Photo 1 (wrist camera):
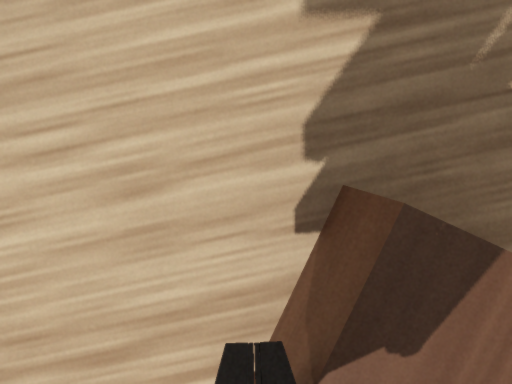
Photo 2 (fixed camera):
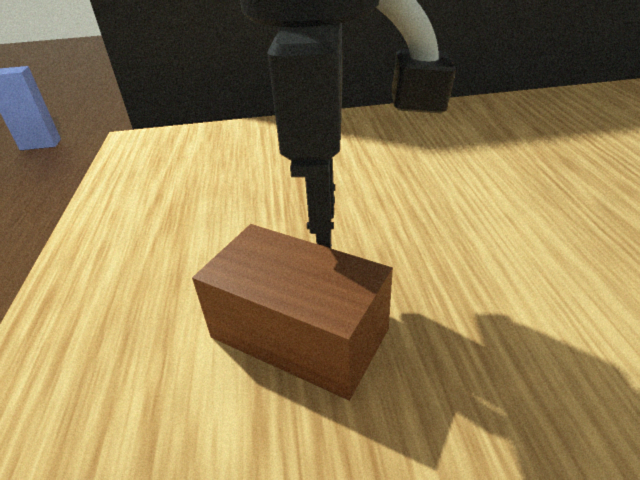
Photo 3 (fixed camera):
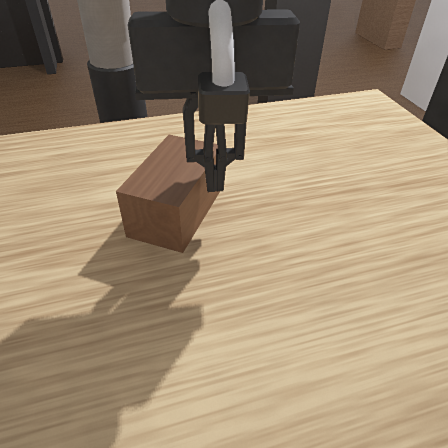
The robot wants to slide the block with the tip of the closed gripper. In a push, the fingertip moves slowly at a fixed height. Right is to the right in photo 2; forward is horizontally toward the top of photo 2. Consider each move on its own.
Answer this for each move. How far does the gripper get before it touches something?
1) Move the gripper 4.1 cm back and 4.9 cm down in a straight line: About 0.4 cm
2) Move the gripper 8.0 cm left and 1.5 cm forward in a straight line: About 0.7 cm
